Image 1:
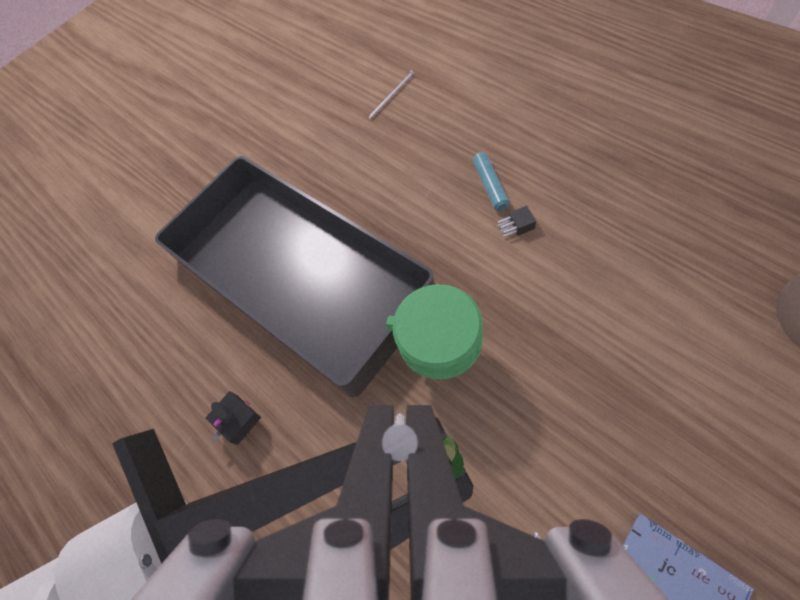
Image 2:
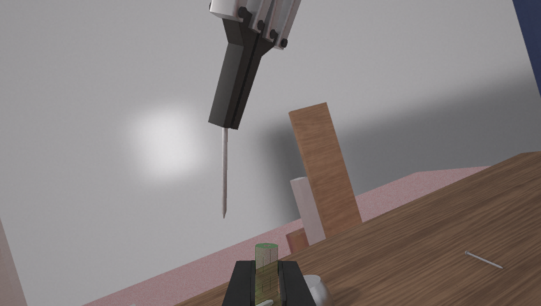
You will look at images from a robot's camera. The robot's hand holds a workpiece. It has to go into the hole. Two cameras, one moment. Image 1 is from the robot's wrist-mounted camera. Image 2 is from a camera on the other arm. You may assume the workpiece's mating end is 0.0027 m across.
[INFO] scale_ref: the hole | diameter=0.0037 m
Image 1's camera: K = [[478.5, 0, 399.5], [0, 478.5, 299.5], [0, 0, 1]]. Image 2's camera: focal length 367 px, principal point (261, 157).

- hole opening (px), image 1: (446, 463)
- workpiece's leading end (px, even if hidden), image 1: (400, 417)
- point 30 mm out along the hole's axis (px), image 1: (457, 481)
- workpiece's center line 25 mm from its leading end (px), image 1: (400, 423)
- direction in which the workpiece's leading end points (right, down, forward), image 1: [0.00, 0.18, 0.98]
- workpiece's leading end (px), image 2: (223, 218)
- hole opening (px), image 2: (266, 245)
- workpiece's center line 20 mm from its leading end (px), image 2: (224, 177)
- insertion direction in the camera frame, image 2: [-0.01, 1.00, -0.01]
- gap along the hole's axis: 1.43 cm
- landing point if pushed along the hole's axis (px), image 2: (223, 248)
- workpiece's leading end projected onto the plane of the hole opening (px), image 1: (400, 414)
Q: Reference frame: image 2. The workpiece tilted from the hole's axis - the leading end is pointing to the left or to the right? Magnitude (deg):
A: 0°
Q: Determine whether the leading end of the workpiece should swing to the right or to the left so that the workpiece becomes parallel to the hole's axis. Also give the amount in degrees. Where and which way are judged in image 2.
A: 0°
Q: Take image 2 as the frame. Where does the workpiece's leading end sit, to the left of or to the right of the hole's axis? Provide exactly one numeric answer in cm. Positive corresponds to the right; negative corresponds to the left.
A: -2.12
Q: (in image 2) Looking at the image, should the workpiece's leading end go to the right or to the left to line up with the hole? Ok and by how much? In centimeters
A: 2.12 cm right
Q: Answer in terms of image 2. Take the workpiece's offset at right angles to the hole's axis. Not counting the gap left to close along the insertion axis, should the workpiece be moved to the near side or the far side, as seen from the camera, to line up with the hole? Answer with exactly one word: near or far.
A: far
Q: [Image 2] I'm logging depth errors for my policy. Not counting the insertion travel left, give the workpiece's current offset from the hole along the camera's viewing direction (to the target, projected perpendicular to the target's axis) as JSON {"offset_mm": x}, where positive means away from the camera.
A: {"offset_mm": -5.7}
